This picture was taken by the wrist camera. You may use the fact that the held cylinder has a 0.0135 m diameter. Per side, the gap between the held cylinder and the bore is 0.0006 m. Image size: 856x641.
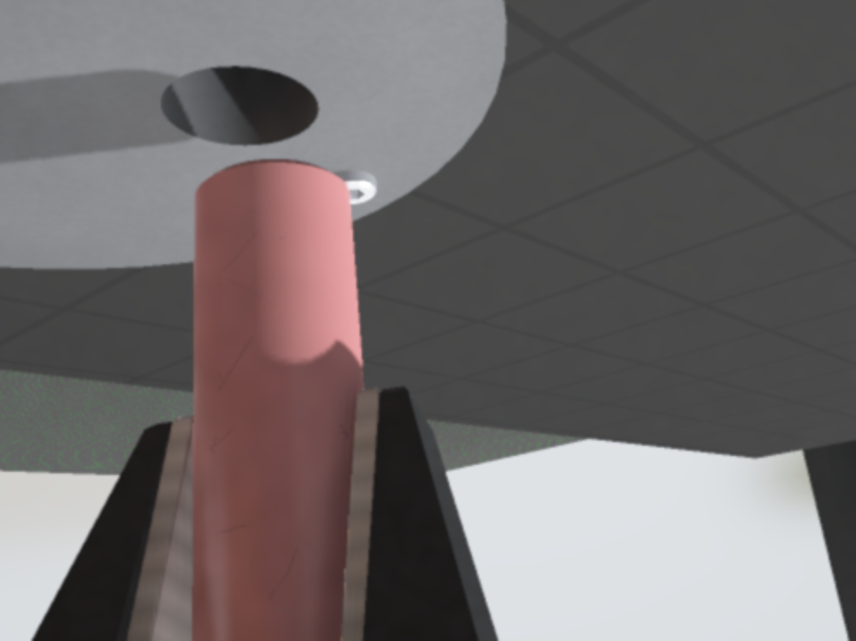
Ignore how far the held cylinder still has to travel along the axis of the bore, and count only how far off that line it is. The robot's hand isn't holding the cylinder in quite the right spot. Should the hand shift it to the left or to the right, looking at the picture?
It should shift it to the left.

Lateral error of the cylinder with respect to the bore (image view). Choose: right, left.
Right

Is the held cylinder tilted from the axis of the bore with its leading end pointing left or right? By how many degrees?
1° left

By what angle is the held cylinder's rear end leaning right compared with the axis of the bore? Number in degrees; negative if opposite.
1

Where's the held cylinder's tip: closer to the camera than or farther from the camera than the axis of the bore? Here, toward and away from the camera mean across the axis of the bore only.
Closer

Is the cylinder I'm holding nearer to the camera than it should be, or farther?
It's nearer than it should be.
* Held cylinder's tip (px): [273, 190]
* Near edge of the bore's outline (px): [240, 66]
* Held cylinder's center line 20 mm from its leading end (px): [281, 411]
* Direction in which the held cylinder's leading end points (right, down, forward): [-0.13, -0.91, 0.40]
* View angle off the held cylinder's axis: 64°
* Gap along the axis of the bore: 10 mm
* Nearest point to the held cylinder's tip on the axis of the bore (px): [240, 202]
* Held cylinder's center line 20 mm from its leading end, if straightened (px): [275, 412]
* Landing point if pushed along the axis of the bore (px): [272, 94]
